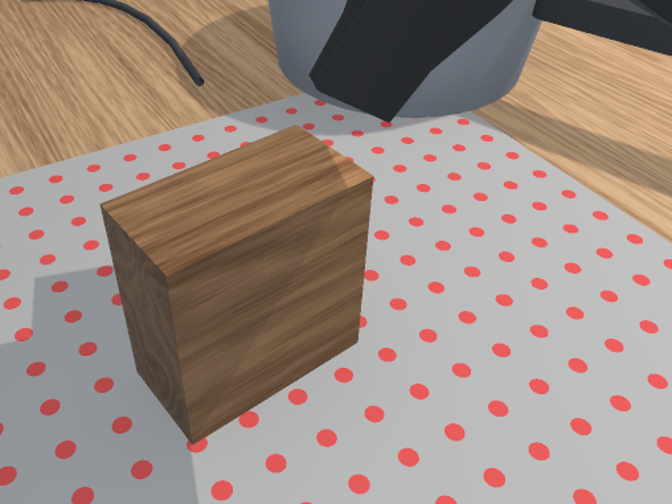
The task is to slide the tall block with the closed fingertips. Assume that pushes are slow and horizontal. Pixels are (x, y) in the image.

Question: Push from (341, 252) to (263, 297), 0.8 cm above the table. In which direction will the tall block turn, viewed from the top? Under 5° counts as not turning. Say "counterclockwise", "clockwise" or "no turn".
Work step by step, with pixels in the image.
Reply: In the image, it goes mostly left.
The center of mass is at (245, 282). Projected to the push's height, it's at (248, 341).
The push's line passes above the center of mass.
Pushing left, above the center of mass, turns it counterclockwise.
Answer: counterclockwise
